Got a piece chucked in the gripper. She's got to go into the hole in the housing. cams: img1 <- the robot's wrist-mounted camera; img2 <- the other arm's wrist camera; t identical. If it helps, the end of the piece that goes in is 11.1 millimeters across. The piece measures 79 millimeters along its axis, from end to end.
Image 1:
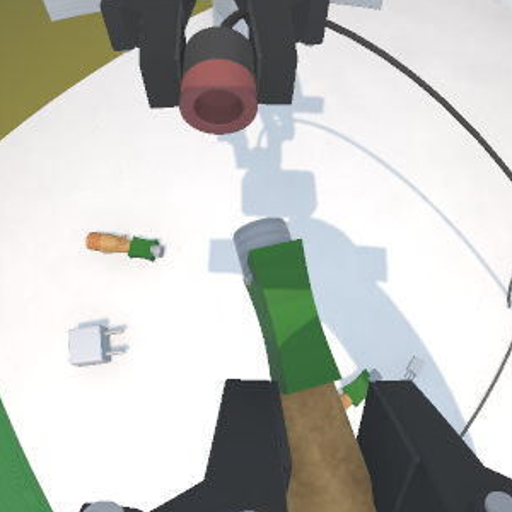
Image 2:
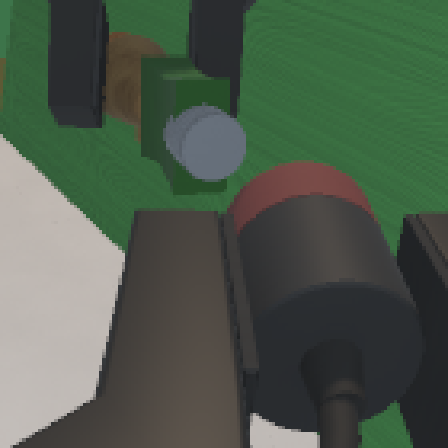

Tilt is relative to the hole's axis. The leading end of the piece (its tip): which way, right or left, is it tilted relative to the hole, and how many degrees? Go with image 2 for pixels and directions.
Right, 17°
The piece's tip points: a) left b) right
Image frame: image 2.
b
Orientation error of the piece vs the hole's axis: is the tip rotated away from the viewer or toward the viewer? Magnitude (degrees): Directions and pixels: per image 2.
4° toward
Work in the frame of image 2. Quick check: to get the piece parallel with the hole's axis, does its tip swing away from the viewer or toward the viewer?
away
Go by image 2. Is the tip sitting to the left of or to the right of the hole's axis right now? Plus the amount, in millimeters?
9 mm left
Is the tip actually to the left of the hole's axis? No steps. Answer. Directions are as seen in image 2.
yes
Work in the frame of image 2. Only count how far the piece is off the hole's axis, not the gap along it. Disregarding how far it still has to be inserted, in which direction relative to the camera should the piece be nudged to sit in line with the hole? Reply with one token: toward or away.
toward
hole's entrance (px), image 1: (218, 108)
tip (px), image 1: (259, 229)
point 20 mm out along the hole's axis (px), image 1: (217, 174)
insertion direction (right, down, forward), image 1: [0.05, -0.96, 0.28]
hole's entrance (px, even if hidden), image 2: (297, 231)
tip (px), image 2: (215, 148)
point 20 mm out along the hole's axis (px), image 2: (277, 160)
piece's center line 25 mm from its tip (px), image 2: (172, 113)
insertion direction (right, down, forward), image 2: [-0.14, 0.38, -0.91]
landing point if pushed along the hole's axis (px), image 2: (226, 254)
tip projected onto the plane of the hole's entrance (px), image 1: (253, 119)
